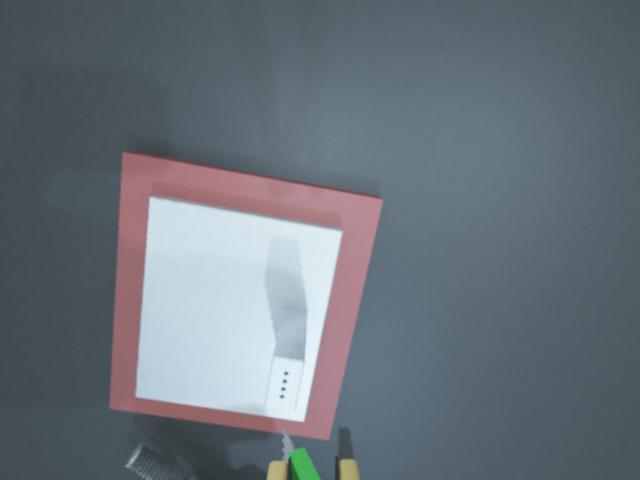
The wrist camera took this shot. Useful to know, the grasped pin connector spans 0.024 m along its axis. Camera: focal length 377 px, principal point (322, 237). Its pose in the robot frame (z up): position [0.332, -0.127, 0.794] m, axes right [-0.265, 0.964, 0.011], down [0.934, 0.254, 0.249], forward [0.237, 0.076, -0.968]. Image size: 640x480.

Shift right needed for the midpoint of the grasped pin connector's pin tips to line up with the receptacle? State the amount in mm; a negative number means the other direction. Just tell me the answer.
-2.0

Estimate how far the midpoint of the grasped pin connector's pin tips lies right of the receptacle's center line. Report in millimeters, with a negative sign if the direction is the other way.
2.0

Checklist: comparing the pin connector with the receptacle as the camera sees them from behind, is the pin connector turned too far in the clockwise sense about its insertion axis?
No

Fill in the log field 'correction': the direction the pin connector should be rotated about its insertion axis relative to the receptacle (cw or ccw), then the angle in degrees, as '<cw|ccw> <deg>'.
cw 10

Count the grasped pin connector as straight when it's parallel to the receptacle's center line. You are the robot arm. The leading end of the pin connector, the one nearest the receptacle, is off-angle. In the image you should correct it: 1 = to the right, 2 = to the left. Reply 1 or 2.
1

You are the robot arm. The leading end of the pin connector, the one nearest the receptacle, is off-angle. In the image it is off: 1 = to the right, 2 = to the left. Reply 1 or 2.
2

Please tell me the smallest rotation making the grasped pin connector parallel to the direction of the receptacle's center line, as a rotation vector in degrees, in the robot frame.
[25, 2, 0]

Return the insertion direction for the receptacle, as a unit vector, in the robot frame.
[0.00, 0.00, -1.00]

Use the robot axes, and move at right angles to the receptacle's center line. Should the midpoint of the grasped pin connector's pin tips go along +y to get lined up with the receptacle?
No

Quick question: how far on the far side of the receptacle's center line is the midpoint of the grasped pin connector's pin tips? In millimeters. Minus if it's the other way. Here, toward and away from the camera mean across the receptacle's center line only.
-0.4

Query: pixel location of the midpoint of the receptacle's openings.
(284, 385)

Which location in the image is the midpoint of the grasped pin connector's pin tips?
(284, 444)

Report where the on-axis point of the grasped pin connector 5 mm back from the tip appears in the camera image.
(292, 462)

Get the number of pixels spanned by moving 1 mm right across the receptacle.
3.5

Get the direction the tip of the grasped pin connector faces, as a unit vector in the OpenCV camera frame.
[-0.43, -0.29, 0.85]

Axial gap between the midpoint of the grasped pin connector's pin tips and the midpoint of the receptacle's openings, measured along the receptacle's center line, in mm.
21.5 mm

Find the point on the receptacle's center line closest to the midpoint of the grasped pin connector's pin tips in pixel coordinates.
(275, 445)

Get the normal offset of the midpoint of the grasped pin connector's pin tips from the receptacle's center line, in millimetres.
2.0 mm
